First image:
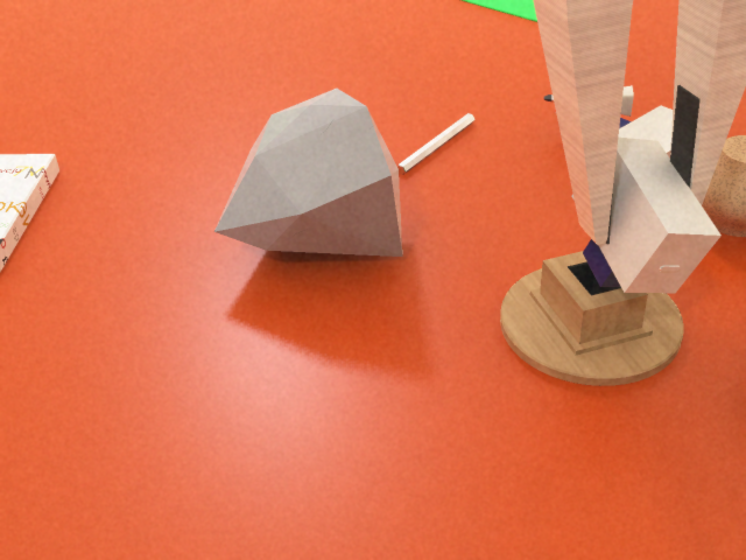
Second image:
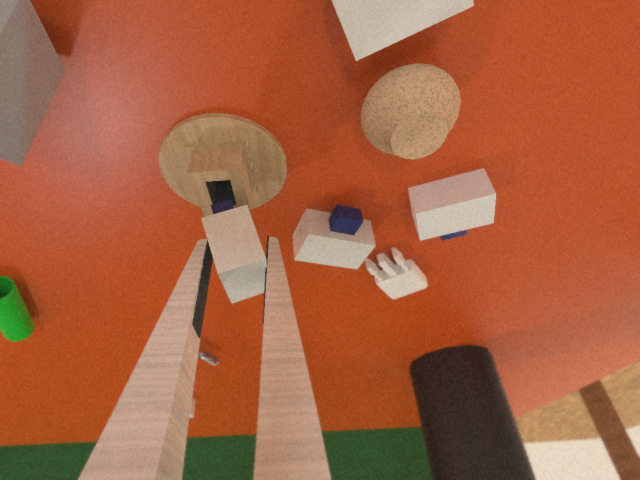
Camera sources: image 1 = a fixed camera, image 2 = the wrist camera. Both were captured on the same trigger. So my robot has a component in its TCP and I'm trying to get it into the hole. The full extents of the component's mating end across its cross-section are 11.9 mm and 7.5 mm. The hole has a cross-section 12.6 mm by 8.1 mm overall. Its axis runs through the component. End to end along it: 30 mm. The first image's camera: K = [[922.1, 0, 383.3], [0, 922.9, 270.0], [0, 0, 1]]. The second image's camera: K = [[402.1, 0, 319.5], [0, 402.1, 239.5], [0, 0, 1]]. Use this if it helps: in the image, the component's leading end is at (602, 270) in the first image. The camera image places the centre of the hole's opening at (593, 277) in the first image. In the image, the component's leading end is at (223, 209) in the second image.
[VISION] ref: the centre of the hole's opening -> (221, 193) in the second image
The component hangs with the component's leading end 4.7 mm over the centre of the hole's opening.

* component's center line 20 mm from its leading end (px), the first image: (641, 215)
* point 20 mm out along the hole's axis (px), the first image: (601, 213)
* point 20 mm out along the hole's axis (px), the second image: (217, 236)
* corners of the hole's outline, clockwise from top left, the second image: (206, 182), (229, 180), (235, 204), (214, 206)
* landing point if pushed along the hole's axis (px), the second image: (223, 200)
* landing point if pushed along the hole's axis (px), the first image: (600, 284)
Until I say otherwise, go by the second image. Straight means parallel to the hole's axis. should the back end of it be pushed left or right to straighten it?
left
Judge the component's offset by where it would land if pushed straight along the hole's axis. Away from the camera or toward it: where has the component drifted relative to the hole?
Away from it
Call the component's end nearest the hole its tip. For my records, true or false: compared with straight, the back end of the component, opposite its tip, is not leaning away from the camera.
False
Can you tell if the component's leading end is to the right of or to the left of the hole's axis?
right
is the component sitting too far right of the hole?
yes
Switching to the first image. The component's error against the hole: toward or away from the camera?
Toward
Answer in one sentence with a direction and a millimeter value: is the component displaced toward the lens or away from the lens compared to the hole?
It is displaced 2.9 mm toward the lens.
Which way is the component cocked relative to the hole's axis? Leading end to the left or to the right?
left
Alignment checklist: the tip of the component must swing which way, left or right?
right
